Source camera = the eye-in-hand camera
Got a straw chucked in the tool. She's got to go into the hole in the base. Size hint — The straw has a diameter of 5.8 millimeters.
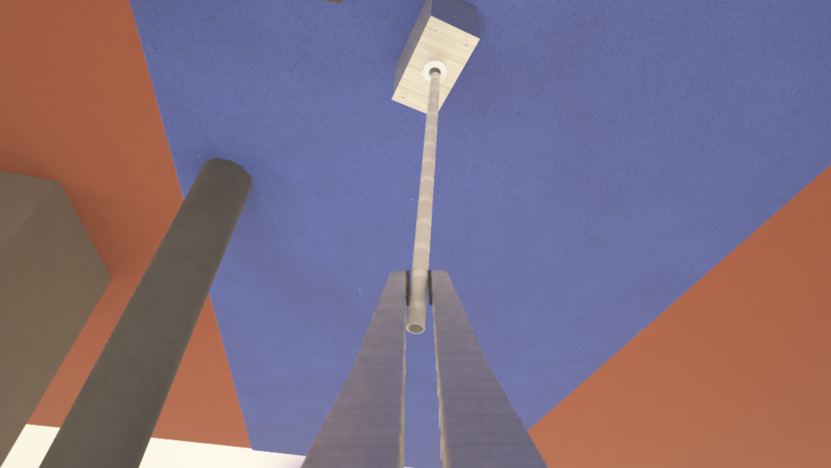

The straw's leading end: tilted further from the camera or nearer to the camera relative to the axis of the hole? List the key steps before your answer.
If it were straight, the straw would be seen about 30° from end-on
It's seen about 27° from end-on
Its rear end leans 30 - 27 = 3° nearer to the camera, so its leading end points further from the camera
Answer: Further

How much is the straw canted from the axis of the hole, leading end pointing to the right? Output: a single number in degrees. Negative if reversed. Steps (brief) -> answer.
Leading end at [435, 76]
50 mm back along its center line: [431, 124]
If it were straight, that would be at [433, 129]
The difference has a component of 1.8 px to the left
At about 2.0 px/mm, that's 1.8 / 2.0 = 0.9 mm
Its rear end leans asin(0.9 / 50) = 1° that way, so its leading end points to the right
Answer: +1

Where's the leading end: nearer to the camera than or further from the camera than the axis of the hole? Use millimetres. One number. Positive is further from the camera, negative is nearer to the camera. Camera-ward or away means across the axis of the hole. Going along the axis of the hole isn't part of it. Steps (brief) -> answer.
Leading end at [435, 76], hole at [434, 72]
Gap along the axis ≈ 6.1 mm
Pushed straight in, it lands at [435, 71]
Its miss has a component of 1.8 px nearer to the camera
Scale that way ≈ 1.57 px/mm
Offset = 1.8 / 1.57 = 1.1 mm
Answer: -1.1
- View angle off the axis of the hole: 30°
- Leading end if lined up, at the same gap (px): [434, 78]
